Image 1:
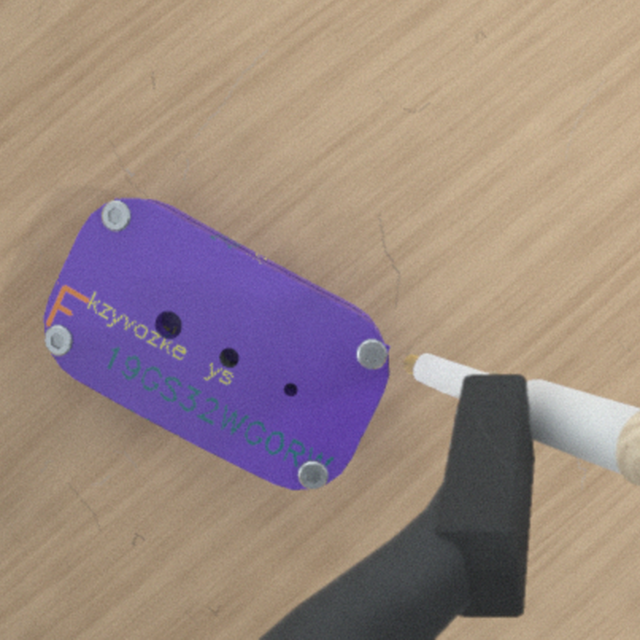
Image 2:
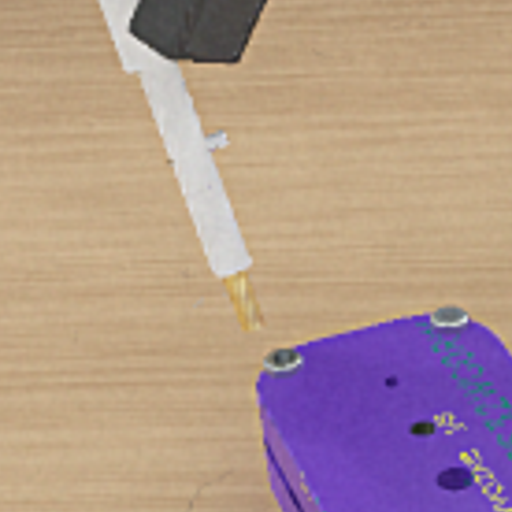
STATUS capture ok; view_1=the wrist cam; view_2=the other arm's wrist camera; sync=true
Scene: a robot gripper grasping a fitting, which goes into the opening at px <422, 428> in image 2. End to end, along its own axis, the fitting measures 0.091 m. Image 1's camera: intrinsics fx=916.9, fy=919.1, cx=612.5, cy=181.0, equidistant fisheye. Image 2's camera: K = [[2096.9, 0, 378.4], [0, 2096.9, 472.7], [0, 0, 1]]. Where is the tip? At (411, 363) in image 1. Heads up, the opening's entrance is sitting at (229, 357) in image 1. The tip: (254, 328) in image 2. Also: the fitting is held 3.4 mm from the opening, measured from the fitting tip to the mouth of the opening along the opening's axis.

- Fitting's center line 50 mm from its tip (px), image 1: (567, 420)
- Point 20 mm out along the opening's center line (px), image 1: (216, 376)
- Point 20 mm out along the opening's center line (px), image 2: (412, 306)
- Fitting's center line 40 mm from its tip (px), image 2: (159, 71)
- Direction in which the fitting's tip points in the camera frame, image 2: [0.32, 0.89, 0.33]
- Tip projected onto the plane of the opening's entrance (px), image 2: (257, 347)
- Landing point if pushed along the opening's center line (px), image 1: (409, 361)

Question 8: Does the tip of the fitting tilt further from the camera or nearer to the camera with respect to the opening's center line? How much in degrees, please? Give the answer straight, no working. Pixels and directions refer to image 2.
Nearer, 16.6°

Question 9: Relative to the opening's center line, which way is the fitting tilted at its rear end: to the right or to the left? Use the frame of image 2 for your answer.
Left

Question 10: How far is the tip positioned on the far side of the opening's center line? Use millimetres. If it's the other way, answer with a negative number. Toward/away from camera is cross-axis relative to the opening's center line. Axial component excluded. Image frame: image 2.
26.2

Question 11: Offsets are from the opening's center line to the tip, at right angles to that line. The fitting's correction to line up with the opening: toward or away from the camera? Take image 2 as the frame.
Toward

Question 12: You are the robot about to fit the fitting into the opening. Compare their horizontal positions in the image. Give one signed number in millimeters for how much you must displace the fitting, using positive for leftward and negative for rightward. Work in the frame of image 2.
-22.4 mm
